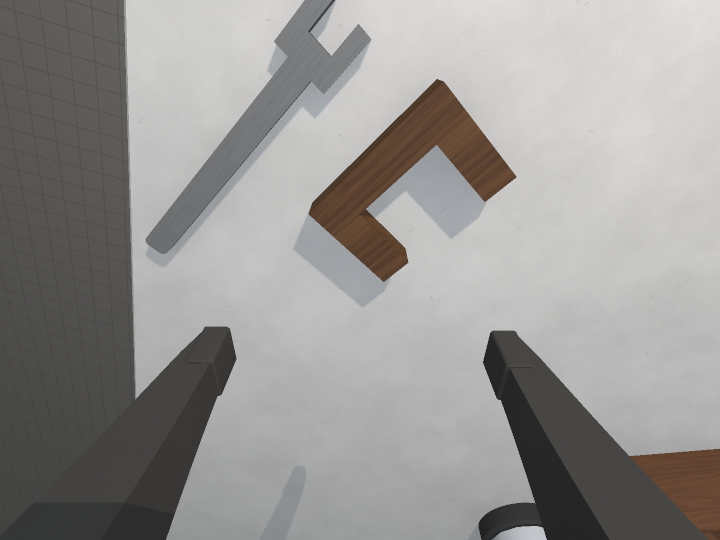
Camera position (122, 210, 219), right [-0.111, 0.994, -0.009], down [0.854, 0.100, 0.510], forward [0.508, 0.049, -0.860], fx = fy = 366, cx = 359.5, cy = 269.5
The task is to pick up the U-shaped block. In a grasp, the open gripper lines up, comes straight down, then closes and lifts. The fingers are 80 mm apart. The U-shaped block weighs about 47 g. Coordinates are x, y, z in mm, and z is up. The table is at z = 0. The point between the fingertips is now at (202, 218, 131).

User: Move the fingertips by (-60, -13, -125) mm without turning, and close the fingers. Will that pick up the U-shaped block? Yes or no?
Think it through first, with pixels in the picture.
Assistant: Open fingertips: (273, 94) and (425, 96)
Their height above the table: 6 mm
Way in: a finger hits the U-shaped block at (441, 113).
Answer: No
